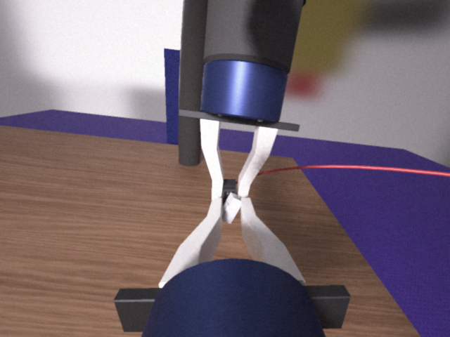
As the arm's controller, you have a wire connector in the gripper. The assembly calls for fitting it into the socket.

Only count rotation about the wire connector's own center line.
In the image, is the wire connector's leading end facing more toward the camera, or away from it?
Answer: away

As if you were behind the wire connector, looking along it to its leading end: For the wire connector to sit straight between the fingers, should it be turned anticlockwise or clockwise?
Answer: anticlockwise
